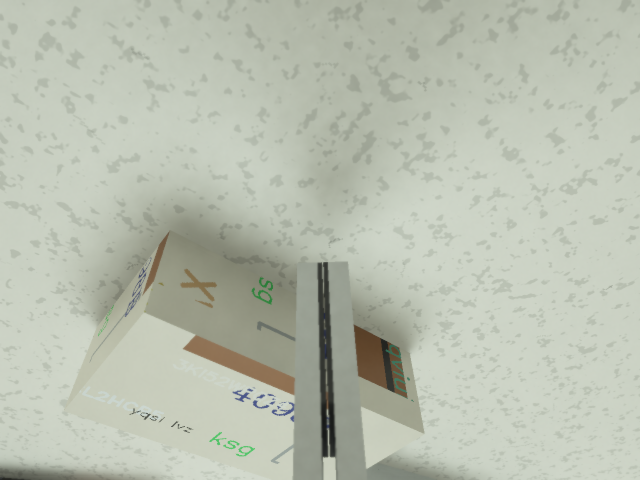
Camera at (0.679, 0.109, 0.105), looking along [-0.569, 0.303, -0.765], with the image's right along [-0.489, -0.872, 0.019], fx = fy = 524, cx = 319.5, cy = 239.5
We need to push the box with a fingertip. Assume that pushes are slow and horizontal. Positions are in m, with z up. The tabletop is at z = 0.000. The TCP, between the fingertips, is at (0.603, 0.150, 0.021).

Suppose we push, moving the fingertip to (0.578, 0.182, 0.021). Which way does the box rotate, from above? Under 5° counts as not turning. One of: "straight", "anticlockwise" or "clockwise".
straight

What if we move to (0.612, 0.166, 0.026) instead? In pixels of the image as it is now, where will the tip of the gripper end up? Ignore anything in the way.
(241, 308)
